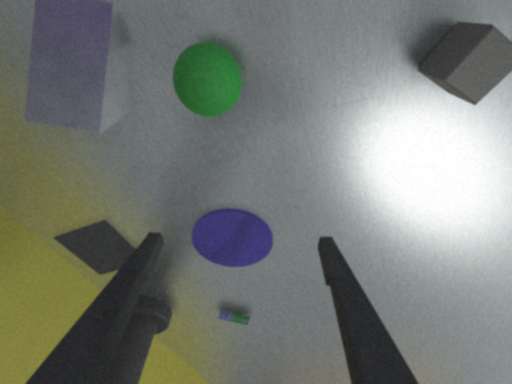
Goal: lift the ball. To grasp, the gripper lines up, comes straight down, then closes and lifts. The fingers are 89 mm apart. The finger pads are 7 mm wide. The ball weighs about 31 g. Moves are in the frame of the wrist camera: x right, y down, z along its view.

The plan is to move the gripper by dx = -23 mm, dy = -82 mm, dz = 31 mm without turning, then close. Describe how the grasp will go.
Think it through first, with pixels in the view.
Open fingertips: (147, 112) and (274, 114)
Their height above the table: 32 mm
Way in: clear.
The fingers overlap it by 8 mm from their tips.
They meet a corner or a slope.
That's too steep for friction to hold.
Answer: It slips out as the fingers close.

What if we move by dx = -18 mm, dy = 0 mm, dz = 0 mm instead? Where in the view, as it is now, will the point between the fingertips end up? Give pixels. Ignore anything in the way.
(209, 239)

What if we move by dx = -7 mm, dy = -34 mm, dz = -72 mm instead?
(200, 170)
